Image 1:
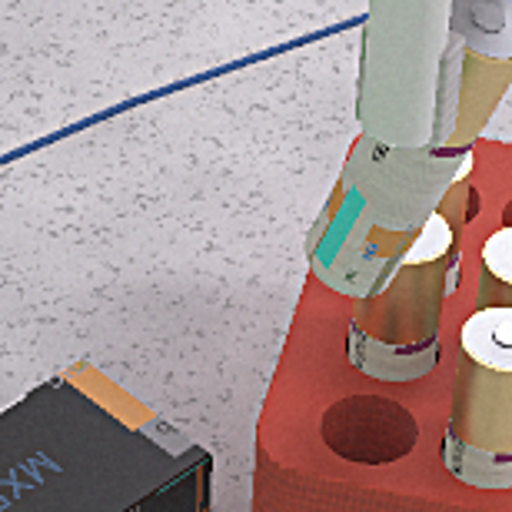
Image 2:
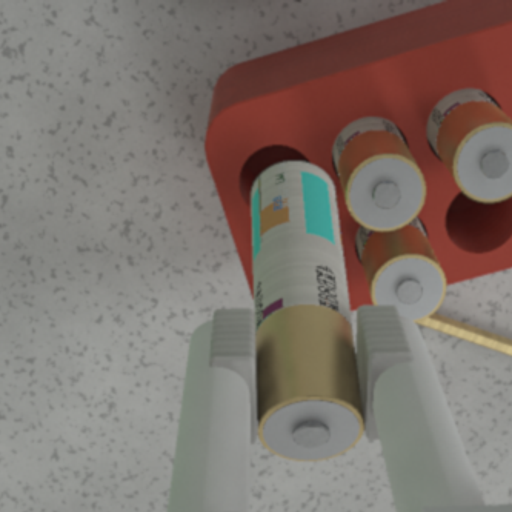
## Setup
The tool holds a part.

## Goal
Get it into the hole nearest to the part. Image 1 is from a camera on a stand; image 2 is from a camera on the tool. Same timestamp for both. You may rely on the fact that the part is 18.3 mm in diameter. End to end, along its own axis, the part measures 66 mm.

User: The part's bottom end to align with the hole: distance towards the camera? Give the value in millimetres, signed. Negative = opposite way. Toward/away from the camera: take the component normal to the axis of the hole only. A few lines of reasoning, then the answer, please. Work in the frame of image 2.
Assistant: Image 2: tip at (293, 195), hole at (277, 182)
Image 1: tip at (348, 259), hole at (369, 429)
Let g be the gap along the axis, d the offset away from image 2's camera, and s the offset to the right in image 2
s ≈ 3.4 mm
In image 2 it looks 2.9 mm out along the axis: 0.3 g + 0.95 d - 0.02 s = 2.9
In image 1 it looks 31.5 mm out along the axis: 0.72 g - 0.21 d + 0.66 s = 31.5
Solving: g = 38.0 mm, d = -8.9 mm
Answer: -8.9
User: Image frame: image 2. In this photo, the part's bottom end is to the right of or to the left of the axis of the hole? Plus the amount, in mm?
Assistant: right, 3.4 mm
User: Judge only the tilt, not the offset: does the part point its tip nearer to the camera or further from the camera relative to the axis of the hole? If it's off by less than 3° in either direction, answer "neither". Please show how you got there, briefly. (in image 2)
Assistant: Tip at (293, 195)
50 mm back along its center line: (306, 365)
If it were straight, that would be at (304, 289)
The difference has a component of 83.2 px further from the camera
At about 5.1 px/mm, that's 83.2 / 5.1 = 16.3 mm
Its rear end leans asin(16.3 / 50) = 19° that way, so its tip points nearer to the camera
Answer: nearer
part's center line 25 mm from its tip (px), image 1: (397, 174)
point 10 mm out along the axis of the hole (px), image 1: (372, 392)
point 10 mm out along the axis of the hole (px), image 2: (278, 195)
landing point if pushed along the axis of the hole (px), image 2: (287, 147)
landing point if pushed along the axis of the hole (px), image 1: (334, 404)
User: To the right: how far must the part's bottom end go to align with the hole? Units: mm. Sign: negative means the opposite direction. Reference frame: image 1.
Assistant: 7.4
